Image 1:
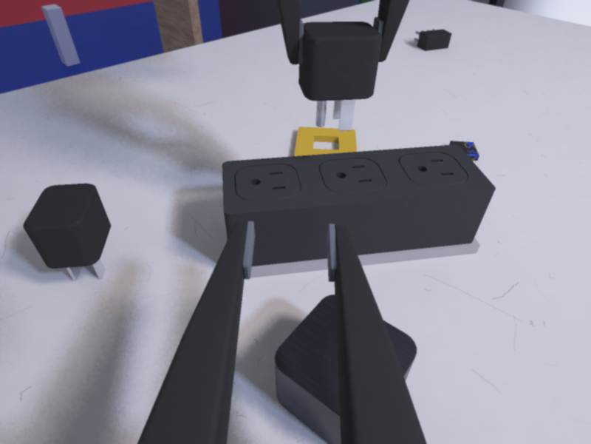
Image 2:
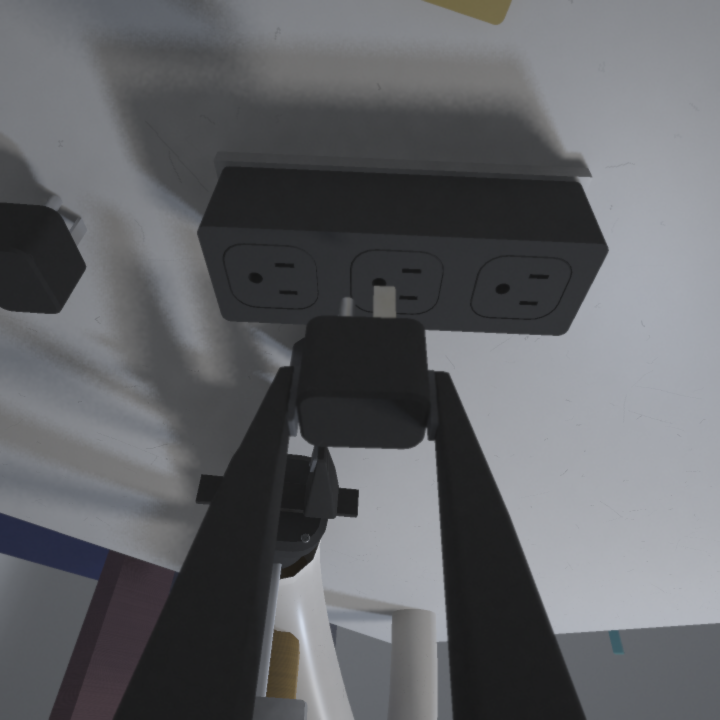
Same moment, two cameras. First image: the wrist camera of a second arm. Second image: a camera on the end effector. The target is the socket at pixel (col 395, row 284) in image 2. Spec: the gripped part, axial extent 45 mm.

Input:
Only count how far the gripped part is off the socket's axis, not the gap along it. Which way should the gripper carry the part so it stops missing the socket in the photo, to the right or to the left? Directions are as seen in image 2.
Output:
It should carry it to the right.
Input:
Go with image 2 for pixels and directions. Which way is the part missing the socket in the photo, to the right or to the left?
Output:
It's missing it to the left.
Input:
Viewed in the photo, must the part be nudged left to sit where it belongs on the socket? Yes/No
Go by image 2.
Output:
No
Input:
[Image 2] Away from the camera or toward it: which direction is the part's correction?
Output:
Away from the camera.
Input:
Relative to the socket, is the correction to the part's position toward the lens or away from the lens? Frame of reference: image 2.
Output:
Away from the lens
